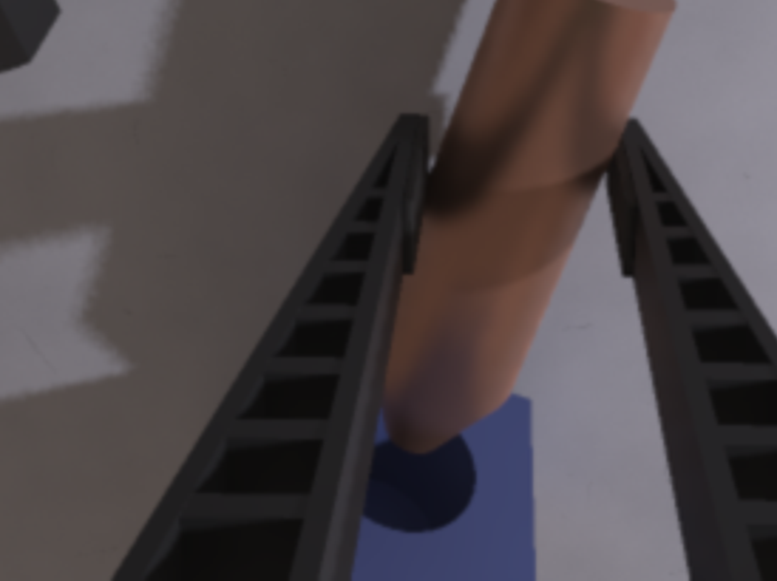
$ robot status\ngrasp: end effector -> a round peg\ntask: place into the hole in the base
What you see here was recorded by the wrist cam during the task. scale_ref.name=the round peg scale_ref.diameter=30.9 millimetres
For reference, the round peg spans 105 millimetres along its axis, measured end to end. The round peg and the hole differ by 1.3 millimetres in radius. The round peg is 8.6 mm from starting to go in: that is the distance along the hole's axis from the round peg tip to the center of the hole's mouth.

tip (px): (412, 427)
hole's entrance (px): (400, 458)
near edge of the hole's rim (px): (374, 522)
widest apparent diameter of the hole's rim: 162 px
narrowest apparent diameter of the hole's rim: 127 px
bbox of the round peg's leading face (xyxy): [383, 402, 441, 453]
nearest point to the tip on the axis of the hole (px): (413, 426)
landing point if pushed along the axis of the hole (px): (399, 459)
